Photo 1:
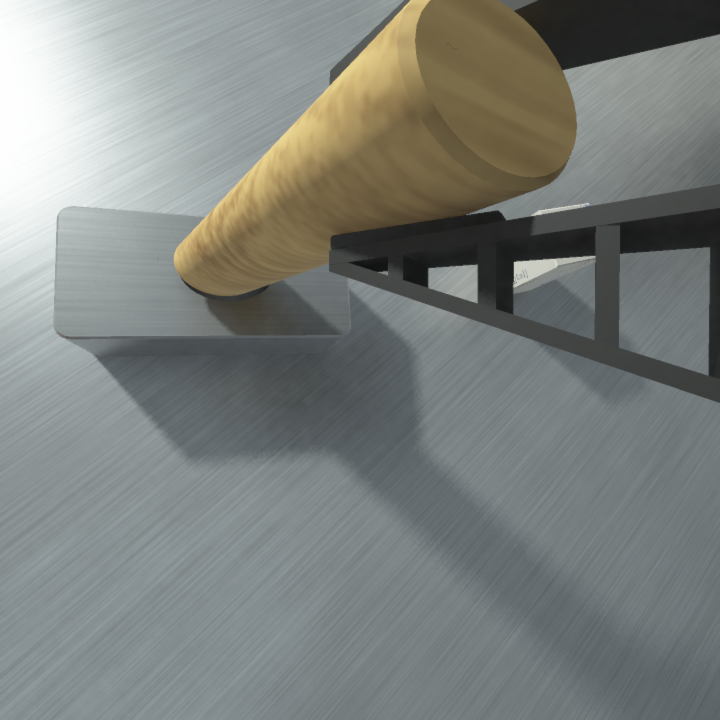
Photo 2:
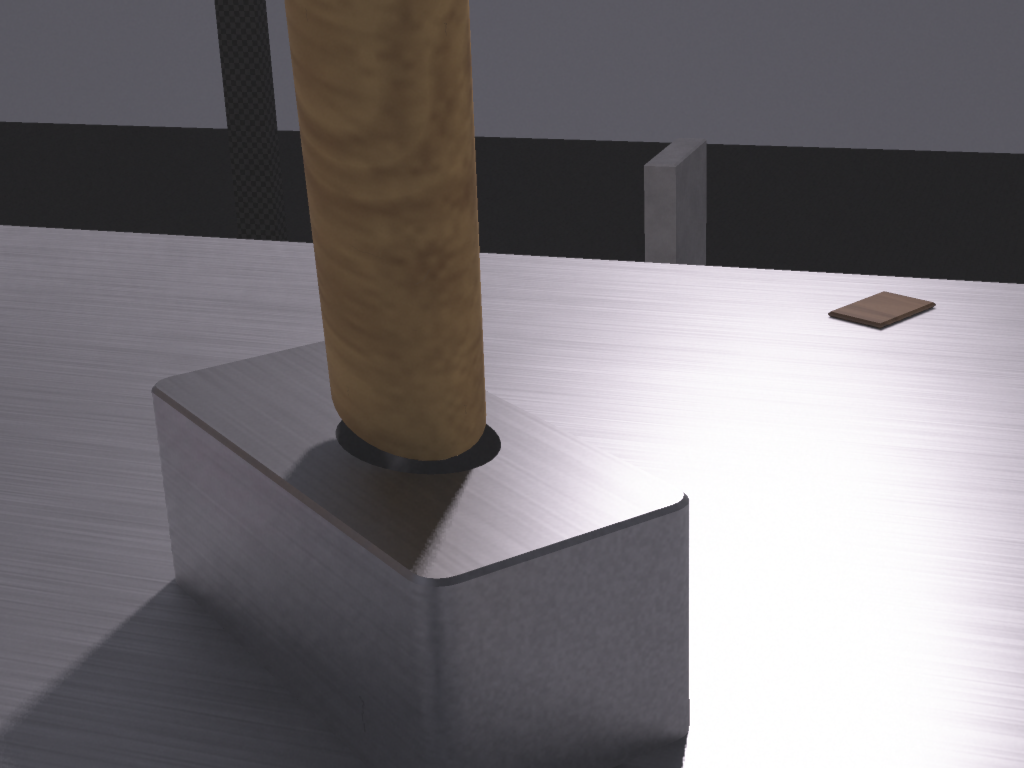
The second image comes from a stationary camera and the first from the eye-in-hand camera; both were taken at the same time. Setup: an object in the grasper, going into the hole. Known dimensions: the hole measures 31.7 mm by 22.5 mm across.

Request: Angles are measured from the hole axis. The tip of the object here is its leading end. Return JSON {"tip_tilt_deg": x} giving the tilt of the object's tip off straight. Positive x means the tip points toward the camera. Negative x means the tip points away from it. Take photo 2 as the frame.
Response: {"tip_tilt_deg": -18}
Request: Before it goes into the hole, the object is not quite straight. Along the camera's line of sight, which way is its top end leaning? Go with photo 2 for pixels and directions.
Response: Toward the camera
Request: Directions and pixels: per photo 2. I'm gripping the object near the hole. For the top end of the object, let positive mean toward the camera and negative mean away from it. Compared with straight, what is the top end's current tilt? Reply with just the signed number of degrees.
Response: 18
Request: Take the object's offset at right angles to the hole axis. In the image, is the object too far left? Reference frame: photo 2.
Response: Yes
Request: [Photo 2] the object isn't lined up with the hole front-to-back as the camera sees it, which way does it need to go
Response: forward, toward the camera
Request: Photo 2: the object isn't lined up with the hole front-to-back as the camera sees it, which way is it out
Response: back, away from the camera
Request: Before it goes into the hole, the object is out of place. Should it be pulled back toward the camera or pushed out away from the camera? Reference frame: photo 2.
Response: Pulled back
